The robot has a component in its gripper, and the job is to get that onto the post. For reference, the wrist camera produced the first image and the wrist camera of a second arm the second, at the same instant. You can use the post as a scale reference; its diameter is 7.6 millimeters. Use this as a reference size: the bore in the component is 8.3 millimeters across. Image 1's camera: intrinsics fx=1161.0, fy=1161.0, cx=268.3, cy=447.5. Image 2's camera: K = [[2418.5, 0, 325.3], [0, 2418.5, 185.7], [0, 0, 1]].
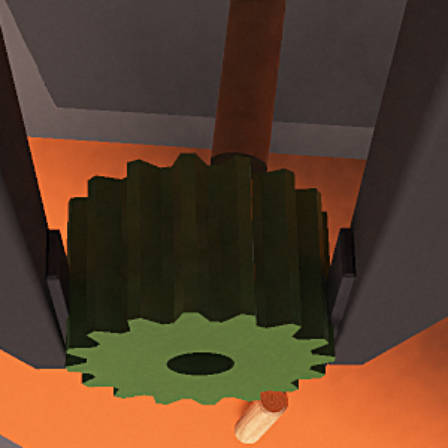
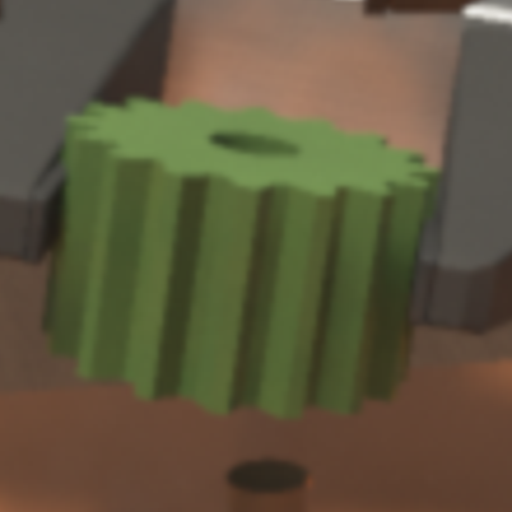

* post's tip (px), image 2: [268, 476]
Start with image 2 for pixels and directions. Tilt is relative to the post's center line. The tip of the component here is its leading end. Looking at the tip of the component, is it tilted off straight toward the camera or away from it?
Toward
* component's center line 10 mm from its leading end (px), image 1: [199, 293]
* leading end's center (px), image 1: [197, 219]
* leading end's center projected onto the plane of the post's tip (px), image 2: [224, 457]
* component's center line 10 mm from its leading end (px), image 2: [239, 246]
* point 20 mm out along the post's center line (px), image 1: [221, 310]
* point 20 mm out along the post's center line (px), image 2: [267, 261]
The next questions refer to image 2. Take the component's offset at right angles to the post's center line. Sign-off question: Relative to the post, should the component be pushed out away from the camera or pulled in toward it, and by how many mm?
In toward the camera, 4.4 mm
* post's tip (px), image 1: [238, 165]
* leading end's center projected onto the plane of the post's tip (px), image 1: [206, 148]
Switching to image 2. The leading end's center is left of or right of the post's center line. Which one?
left
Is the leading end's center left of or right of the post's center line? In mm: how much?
3.8 mm left
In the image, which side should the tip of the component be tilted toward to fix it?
Right
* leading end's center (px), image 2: [224, 354]
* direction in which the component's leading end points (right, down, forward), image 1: [-0.04, -0.96, 0.27]
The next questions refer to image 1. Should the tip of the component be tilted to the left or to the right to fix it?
The tip should be tilted to the right.
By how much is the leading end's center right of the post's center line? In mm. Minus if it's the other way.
-4.4
